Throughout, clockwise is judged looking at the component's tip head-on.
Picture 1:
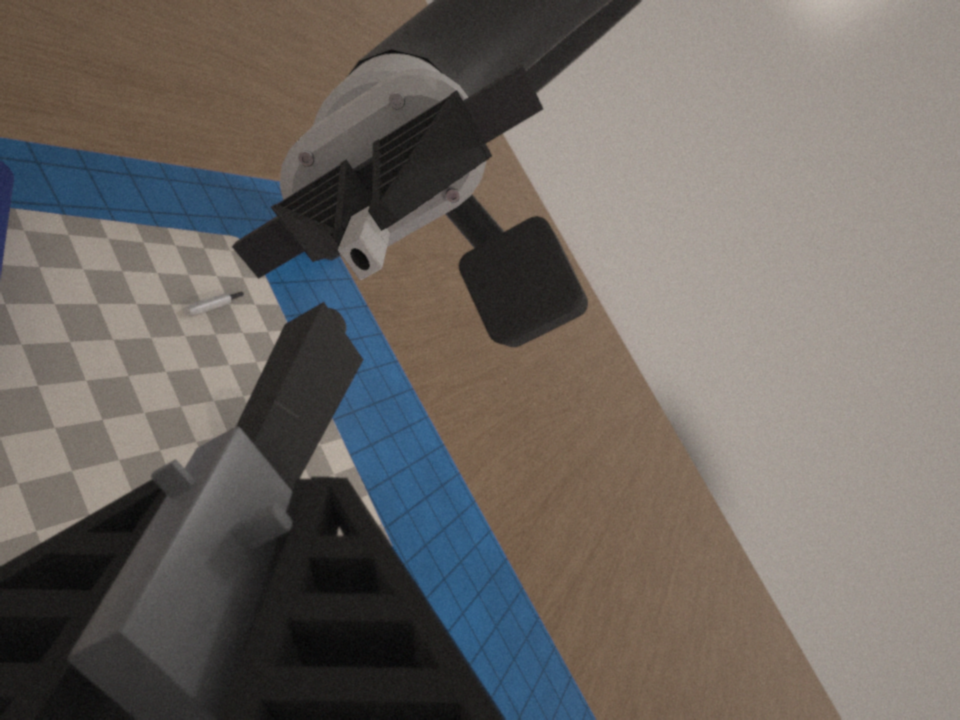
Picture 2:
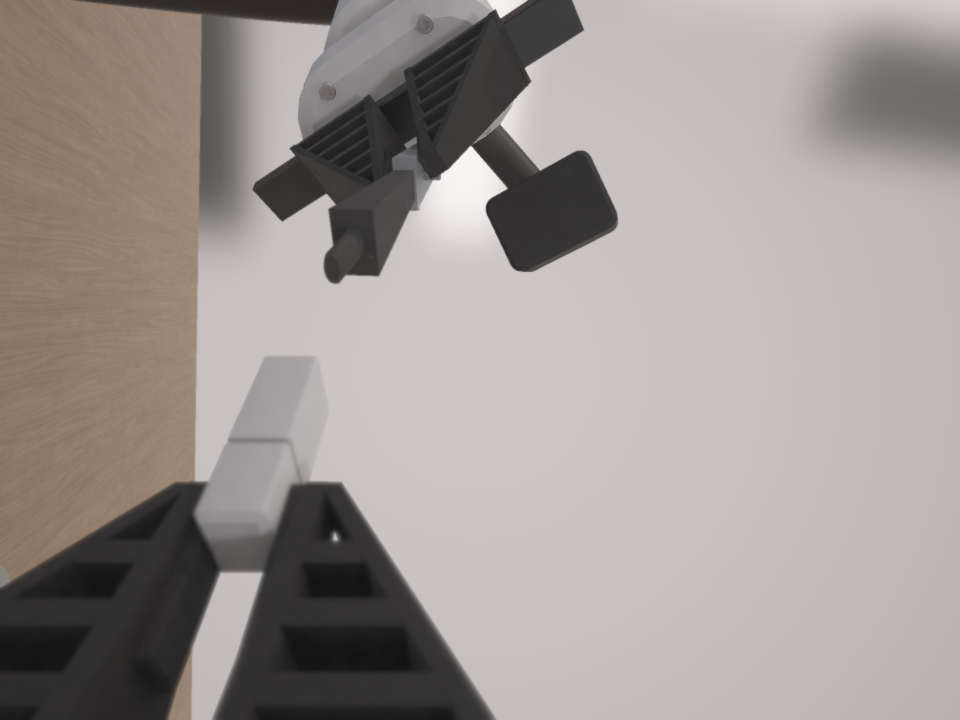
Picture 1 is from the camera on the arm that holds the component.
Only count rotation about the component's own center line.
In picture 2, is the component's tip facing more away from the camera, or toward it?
Toward
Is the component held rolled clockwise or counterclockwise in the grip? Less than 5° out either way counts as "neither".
Clockwise
